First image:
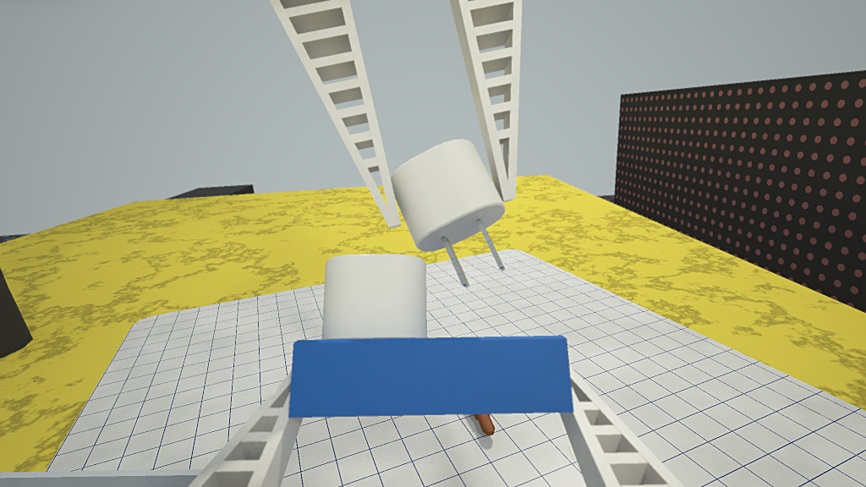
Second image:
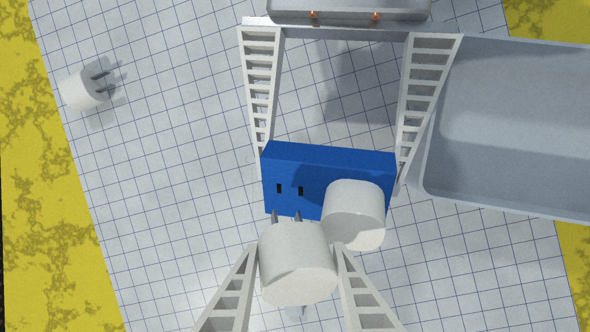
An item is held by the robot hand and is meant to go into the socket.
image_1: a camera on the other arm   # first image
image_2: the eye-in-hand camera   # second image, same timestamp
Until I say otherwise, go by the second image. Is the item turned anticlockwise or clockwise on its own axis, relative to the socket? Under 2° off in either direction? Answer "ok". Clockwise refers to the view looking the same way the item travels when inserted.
Clockwise
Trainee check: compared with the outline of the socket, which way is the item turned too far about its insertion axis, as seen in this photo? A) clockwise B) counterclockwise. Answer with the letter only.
A
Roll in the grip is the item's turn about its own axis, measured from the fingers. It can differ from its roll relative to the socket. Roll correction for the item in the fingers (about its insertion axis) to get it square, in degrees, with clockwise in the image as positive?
-16°
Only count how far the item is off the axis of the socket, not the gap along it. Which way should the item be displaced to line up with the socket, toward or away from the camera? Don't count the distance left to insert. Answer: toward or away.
away
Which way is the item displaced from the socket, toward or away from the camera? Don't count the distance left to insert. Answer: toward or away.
toward
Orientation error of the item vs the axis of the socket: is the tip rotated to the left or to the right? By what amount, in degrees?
Left, 22°
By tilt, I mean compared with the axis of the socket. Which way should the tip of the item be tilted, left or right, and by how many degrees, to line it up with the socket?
Right, 22 degrees
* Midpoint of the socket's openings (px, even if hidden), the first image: (493, 340)
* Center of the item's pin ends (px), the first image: (484, 278)
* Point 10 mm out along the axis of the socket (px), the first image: (491, 307)
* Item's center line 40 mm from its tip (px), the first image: (435, 172)
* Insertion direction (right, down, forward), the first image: [0.02, 0.96, -0.27]
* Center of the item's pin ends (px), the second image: (285, 213)
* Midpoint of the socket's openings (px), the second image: (289, 190)
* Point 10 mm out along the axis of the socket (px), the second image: (285, 202)
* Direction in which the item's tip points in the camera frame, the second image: [-0.18, -0.60, 0.78]
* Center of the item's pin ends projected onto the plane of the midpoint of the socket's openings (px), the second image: (293, 189)
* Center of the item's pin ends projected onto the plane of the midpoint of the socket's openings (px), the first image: (487, 340)
